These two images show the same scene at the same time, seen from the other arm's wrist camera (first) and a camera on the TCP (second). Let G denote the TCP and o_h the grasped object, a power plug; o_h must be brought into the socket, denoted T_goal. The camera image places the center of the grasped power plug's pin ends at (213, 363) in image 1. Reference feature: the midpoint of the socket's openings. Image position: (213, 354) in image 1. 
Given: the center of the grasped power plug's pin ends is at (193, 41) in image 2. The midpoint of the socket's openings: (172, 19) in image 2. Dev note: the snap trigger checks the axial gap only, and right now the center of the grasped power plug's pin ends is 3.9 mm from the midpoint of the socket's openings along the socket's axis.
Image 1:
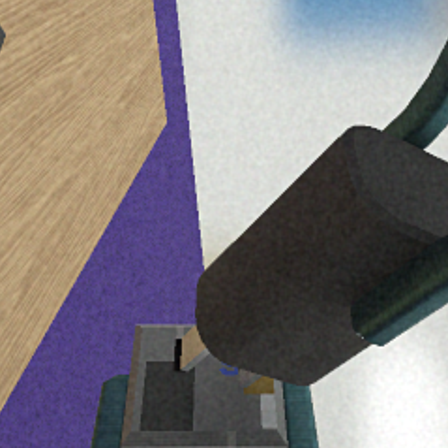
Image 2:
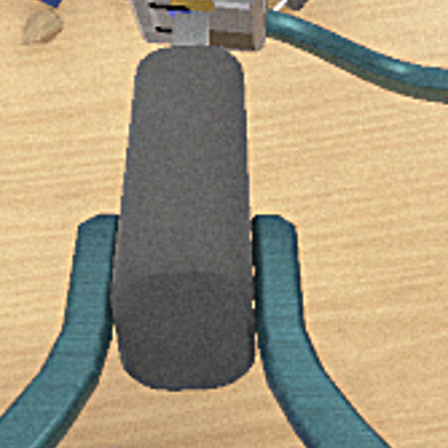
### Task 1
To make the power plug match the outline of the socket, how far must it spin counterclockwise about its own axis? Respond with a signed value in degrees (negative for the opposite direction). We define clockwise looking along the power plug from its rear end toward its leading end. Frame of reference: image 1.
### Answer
-2

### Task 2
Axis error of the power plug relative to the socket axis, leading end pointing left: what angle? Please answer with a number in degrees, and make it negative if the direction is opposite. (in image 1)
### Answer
30

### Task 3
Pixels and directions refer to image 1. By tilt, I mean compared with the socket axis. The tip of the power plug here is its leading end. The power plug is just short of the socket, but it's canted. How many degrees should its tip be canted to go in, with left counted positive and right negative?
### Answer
-30°
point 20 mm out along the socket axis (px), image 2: (156, 125)
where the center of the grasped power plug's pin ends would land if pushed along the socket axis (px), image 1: (213, 376)

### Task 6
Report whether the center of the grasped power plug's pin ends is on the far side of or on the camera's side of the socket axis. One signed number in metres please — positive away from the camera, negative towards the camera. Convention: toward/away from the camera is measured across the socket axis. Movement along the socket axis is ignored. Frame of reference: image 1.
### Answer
-0.0047

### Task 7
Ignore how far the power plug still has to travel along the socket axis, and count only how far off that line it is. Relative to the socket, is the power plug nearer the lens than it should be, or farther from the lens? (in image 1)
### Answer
Nearer
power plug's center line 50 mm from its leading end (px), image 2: (186, 273)

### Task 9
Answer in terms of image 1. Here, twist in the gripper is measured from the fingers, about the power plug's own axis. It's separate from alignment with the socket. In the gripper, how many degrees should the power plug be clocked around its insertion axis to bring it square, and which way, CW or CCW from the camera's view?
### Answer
4° CW
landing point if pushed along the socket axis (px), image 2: (196, 21)
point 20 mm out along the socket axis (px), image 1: (212, 286)

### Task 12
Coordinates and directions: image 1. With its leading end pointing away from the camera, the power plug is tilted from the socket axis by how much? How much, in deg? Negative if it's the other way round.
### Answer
9

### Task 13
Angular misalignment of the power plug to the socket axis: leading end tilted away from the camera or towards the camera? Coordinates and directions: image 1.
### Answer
away
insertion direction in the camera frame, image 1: [0.00, 0.84, 0.54]

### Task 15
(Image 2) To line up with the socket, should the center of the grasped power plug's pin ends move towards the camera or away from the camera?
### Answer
away

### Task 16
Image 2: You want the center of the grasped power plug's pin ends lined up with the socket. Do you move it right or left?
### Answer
left

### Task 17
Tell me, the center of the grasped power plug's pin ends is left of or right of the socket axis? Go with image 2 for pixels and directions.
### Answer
right
